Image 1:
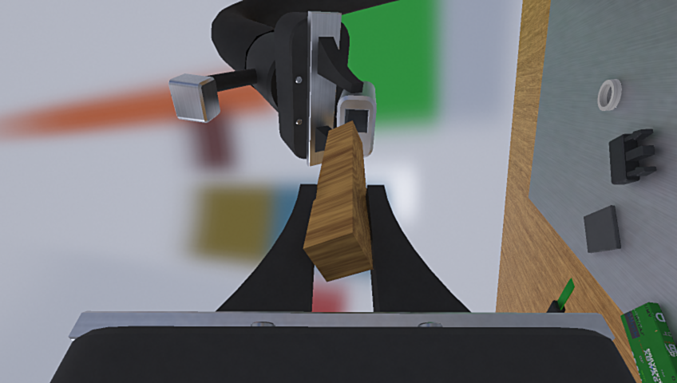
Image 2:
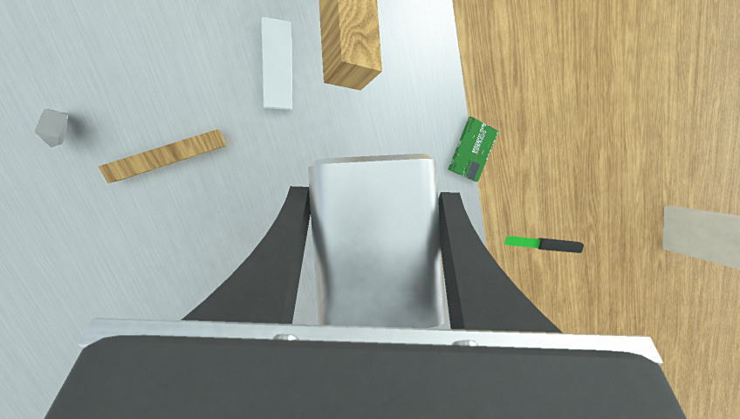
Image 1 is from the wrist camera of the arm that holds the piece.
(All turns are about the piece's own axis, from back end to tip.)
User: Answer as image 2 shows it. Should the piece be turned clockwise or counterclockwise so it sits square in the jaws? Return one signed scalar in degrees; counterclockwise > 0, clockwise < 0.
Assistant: 26
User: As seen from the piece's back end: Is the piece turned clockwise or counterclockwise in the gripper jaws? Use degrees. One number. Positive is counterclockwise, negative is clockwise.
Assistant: 26
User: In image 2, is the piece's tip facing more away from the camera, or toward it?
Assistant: toward
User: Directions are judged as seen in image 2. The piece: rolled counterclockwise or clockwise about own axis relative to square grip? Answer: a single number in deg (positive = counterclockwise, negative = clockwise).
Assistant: -26
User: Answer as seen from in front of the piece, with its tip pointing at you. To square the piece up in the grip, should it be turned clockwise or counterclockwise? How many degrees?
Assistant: counterclockwise, 26°
